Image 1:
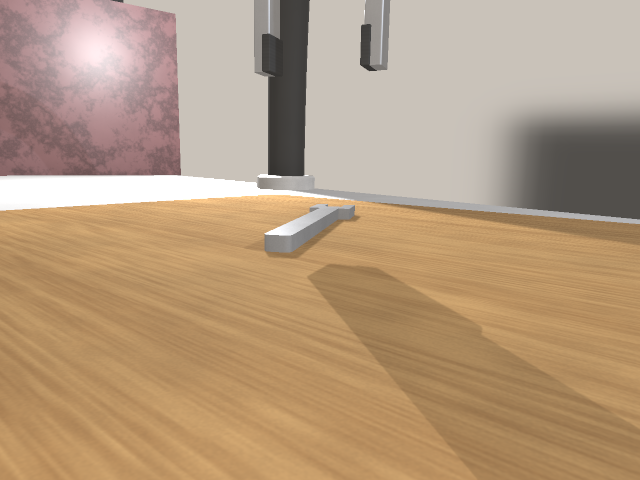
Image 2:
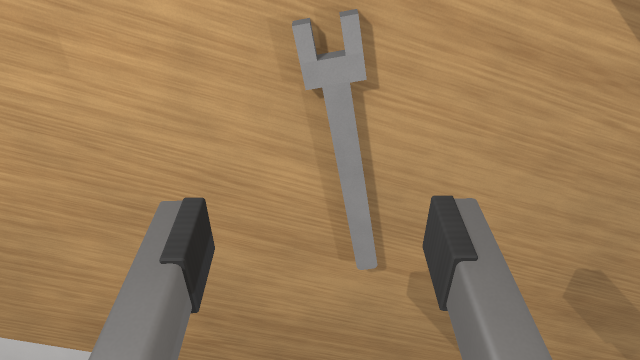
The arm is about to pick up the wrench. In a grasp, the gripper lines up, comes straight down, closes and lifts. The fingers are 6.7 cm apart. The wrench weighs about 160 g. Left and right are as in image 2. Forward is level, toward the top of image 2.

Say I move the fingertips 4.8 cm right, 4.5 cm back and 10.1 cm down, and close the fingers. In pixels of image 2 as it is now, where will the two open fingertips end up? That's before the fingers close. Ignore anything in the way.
(343, 163) and (462, 162)

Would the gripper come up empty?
Yes.

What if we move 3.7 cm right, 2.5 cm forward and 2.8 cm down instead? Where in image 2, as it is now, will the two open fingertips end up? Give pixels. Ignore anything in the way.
(328, 110) and (531, 108)

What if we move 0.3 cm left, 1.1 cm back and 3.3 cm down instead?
(223, 187) and (397, 186)

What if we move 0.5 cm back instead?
(213, 235) and (424, 233)

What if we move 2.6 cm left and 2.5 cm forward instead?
(102, 157) and (344, 155)
